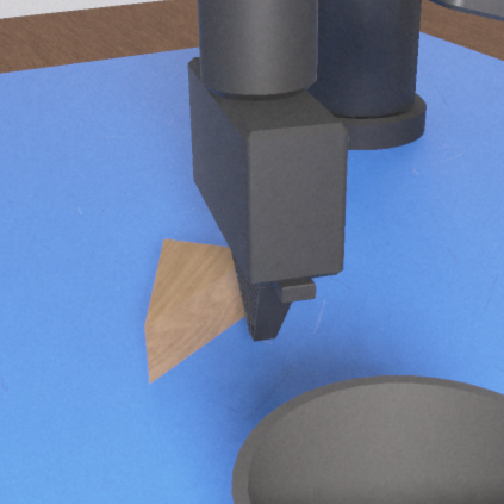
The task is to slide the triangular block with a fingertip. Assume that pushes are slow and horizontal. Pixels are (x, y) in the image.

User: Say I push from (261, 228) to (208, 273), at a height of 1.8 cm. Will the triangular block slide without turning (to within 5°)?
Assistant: Yes.
